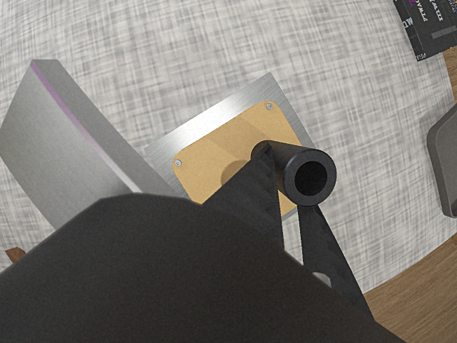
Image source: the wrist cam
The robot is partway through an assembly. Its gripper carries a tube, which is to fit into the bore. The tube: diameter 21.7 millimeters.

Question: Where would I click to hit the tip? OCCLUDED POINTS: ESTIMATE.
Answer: (267, 157)
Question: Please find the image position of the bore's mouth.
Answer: (240, 179)
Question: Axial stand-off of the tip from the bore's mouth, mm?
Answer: Can't tell exactly from nearly end-on: roughly 0 to 16 mm. A look from the side would settle it.
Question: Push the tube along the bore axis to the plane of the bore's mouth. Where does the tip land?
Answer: (267, 157)
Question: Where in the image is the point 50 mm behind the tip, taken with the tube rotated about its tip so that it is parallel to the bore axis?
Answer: (292, 169)
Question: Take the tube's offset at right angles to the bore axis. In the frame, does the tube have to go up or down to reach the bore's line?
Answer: It has to go down in the frame.
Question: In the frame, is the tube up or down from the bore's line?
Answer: It's up from the line in the frame.
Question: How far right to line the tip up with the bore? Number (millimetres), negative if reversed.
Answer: -16
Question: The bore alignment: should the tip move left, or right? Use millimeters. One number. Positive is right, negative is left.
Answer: -16
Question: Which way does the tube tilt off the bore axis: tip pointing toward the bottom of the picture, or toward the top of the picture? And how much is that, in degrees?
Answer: 0.0°
